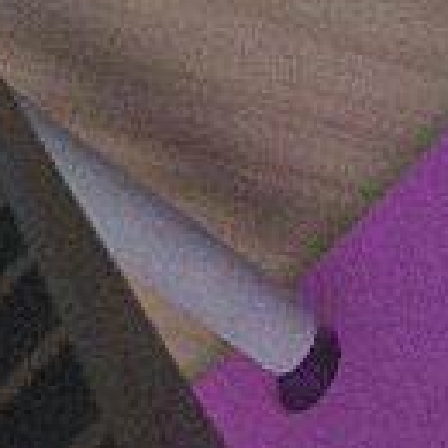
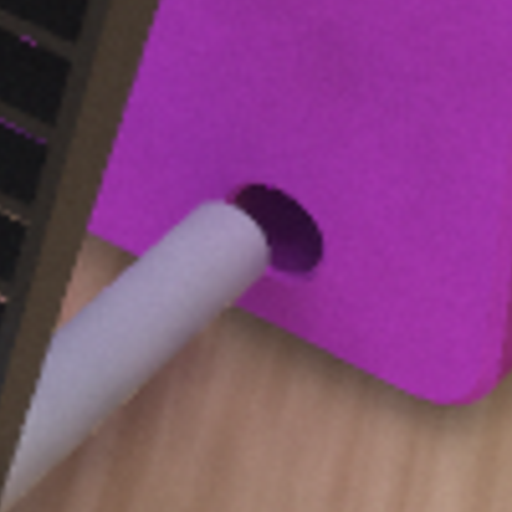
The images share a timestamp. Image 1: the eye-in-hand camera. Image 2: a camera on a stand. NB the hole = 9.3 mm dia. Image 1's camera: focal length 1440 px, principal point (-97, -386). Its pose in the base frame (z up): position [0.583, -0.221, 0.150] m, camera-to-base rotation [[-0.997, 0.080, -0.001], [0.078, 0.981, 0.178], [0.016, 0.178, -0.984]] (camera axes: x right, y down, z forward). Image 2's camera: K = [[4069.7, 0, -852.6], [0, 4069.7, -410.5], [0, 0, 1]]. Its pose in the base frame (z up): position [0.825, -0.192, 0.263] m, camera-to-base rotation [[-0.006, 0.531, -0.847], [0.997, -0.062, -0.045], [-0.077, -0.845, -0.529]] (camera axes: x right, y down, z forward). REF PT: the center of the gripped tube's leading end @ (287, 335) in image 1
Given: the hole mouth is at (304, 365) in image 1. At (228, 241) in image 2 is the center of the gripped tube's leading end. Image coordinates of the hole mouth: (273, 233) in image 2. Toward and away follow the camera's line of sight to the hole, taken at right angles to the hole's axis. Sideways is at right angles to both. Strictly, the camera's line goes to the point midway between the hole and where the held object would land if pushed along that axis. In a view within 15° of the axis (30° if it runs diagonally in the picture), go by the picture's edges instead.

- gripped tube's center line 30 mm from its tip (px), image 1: (74, 182)
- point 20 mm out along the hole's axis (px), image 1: (166, 257)
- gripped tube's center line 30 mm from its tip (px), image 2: (39, 413)
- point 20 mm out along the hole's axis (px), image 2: (146, 350)
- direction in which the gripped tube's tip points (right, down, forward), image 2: [0.69, -0.39, 0.61]
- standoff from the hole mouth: 4 mm
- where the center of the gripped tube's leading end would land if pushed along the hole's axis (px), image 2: (256, 216)
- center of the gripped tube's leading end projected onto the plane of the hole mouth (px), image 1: (318, 359)
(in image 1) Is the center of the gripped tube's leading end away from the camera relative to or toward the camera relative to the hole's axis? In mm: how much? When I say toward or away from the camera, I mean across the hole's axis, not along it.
toward, 2 mm
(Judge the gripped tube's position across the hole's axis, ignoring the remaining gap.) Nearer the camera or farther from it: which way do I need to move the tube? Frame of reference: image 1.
Farther from it.
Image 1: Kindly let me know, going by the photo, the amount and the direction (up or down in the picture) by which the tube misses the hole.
Up, 1 mm
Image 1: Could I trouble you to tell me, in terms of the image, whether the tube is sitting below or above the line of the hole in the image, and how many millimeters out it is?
Above, 1 mm
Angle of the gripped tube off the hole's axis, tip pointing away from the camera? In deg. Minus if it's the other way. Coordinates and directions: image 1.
2.2
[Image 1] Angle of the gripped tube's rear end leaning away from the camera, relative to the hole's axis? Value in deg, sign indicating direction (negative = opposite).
-2.2
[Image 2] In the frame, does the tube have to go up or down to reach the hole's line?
It has to go down in the frame.
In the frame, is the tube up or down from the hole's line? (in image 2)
It's up from the line in the frame.
